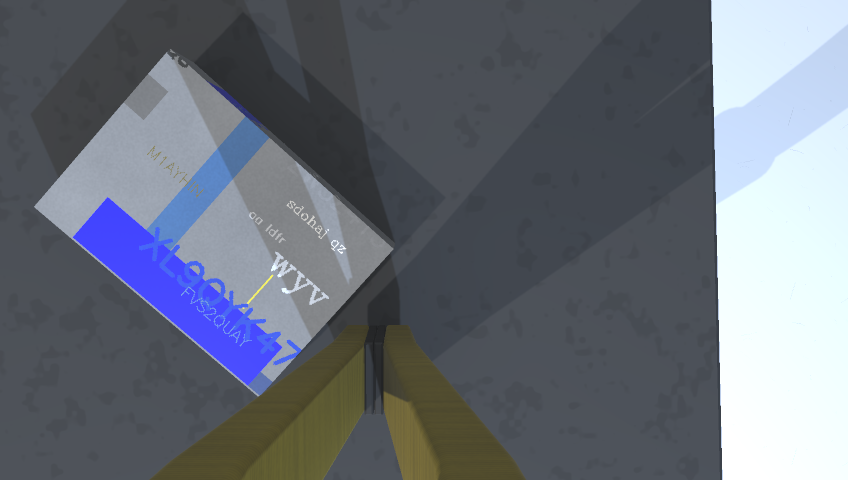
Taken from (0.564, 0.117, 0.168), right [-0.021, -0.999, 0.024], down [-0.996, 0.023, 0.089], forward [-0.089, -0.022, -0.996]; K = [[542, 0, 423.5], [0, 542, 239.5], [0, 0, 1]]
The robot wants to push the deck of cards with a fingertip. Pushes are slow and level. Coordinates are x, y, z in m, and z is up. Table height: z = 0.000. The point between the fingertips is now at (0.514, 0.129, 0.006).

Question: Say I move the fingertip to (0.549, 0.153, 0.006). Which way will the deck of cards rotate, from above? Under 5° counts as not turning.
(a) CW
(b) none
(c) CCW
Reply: c

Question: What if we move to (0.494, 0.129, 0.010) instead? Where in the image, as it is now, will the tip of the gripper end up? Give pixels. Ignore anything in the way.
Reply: (379, 426)

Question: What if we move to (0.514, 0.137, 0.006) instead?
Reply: (350, 358)
